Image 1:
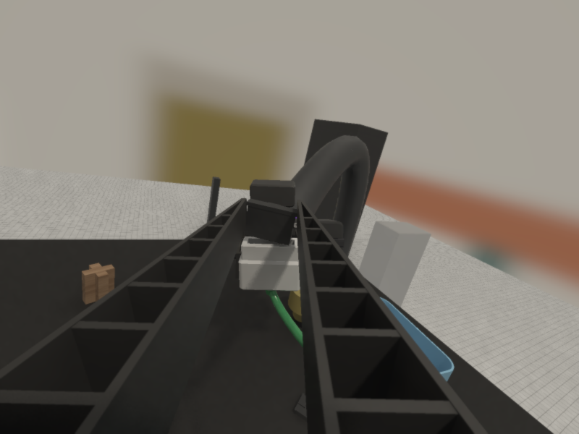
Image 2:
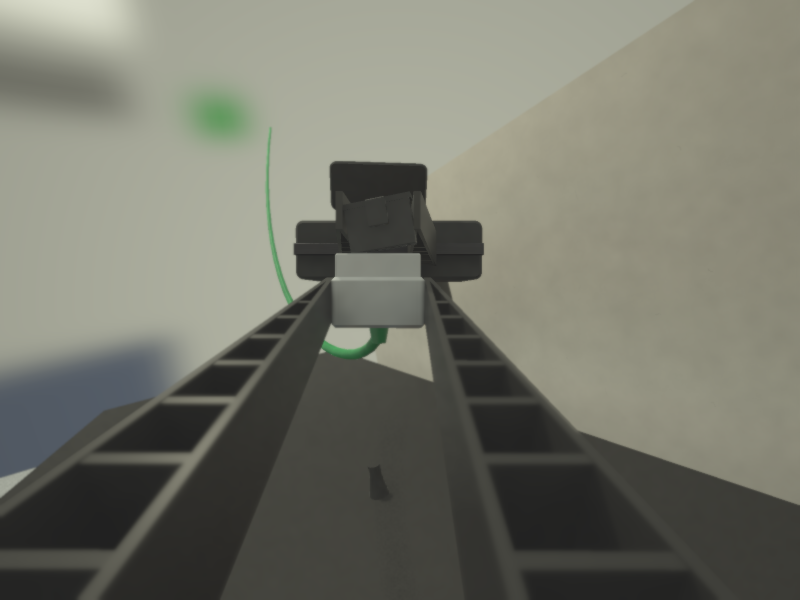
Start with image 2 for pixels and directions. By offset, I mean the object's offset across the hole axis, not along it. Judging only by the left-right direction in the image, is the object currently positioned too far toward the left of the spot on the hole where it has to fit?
No
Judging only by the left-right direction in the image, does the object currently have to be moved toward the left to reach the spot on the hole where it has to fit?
Yes
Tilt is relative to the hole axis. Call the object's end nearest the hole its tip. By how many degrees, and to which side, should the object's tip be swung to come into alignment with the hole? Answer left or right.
9 degrees, left
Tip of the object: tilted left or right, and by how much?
Right by 9°
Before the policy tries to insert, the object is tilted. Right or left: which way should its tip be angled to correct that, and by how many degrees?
Left, 9 degrees
